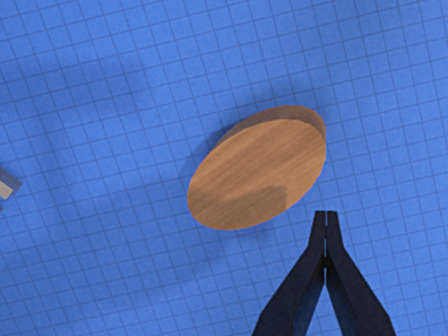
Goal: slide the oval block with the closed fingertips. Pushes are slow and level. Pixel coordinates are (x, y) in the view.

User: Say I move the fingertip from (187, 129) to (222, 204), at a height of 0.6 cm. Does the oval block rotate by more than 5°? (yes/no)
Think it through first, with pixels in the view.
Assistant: In the view, it goes mostly down.
The center of mass is at (259, 165). Projected to the push's height, it's at (262, 159).
The push's line passes left of the center of mass.
Pushing down, left of the center of mass, turns it counterclockwise.
Answer: yes
